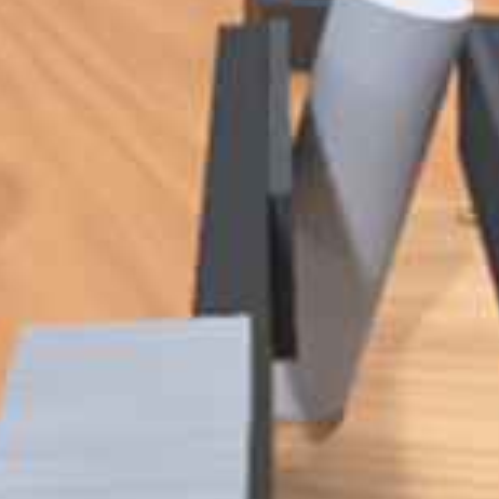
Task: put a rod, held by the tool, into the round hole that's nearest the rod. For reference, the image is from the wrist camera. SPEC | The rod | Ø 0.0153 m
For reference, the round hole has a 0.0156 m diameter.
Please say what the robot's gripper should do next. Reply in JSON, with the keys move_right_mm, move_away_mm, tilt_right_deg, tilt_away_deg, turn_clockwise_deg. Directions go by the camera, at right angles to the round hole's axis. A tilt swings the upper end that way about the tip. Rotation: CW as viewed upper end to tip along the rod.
{"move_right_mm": -1.0, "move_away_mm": -0.2, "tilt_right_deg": -16, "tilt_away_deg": 1, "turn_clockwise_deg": 0}

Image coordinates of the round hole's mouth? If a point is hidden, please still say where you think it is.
(283, 408)

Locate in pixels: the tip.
(290, 376)

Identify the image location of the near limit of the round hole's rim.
(284, 450)

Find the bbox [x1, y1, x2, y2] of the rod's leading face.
[229, 337, 350, 419]

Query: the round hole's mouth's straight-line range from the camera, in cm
18.5 cm

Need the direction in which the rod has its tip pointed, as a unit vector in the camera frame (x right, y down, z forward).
[-0.26, 0.92, 0.28]

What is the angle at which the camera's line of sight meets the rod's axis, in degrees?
55

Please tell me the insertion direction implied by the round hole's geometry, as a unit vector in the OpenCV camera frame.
[0.02, 0.95, 0.30]

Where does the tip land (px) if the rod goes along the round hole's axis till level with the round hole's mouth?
(291, 406)
